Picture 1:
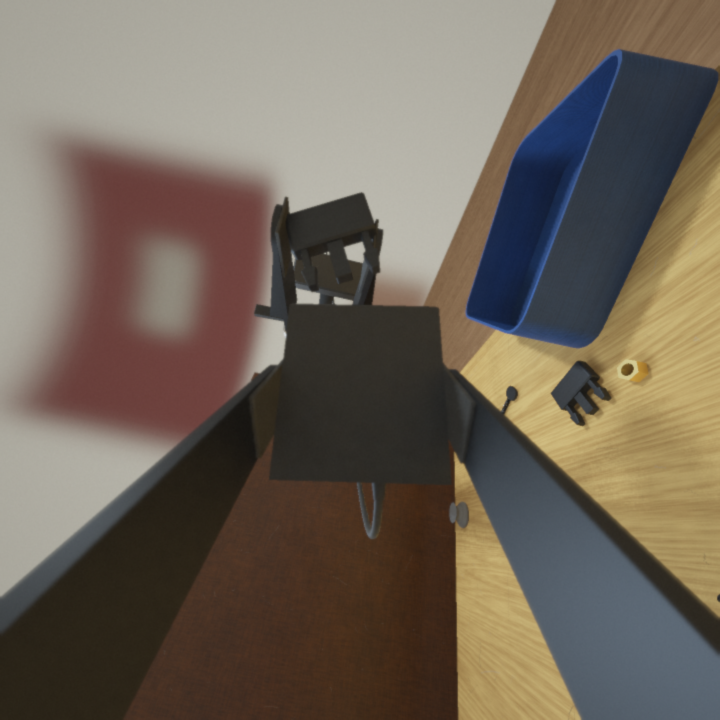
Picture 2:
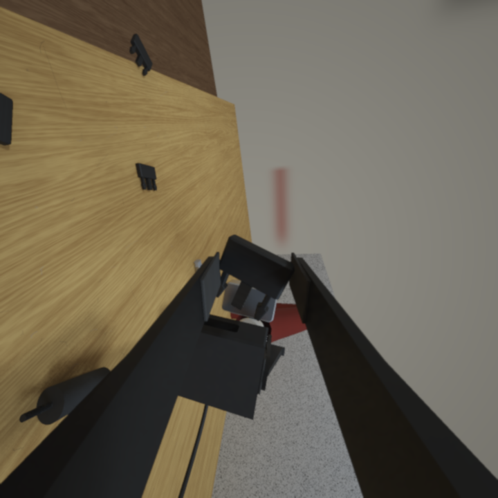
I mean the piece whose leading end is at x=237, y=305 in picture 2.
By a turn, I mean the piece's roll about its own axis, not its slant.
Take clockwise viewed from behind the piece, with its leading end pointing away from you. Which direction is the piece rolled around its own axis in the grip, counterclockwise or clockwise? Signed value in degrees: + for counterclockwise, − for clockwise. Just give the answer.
-17
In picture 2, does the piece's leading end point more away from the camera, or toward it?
Away
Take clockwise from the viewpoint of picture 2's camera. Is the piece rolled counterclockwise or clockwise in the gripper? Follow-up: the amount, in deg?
Clockwise, 17°
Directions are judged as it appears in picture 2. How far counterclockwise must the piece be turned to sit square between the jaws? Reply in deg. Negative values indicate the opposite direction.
17
